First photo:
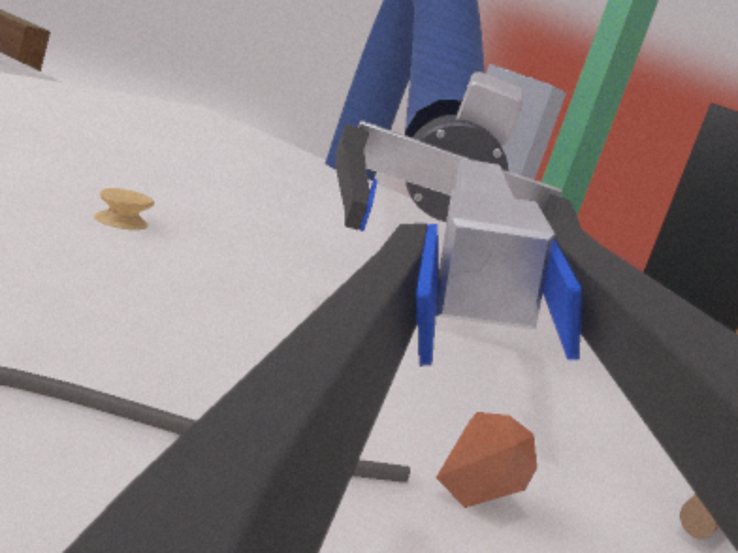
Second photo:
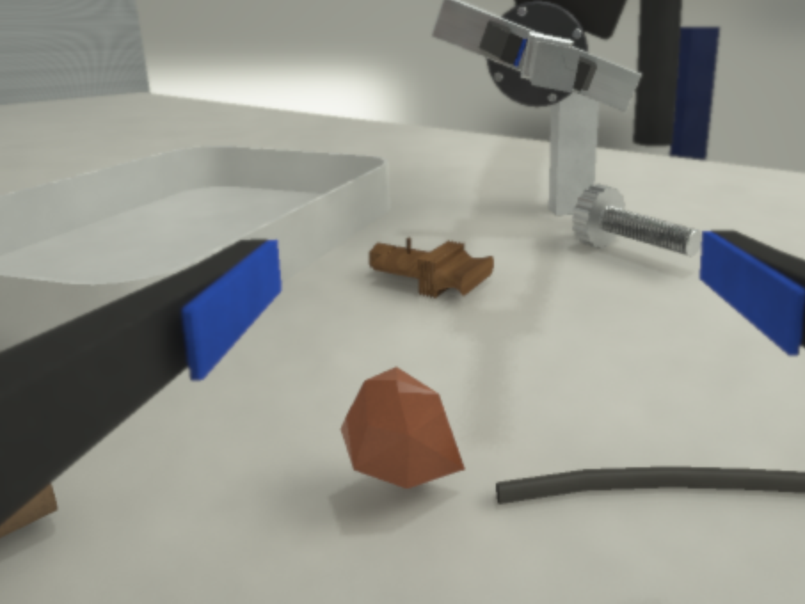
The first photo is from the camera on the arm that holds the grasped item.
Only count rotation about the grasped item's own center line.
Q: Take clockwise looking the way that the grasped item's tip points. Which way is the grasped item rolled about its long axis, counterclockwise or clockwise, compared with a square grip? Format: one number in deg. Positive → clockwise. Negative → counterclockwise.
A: 10.1
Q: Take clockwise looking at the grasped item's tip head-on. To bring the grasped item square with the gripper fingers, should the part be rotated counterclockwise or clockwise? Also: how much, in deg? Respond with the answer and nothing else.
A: 10.1° clockwise
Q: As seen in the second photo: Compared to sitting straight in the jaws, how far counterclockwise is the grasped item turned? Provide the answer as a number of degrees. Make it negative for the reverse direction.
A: 10.1
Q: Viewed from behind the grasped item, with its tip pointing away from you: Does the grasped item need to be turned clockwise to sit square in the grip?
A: No
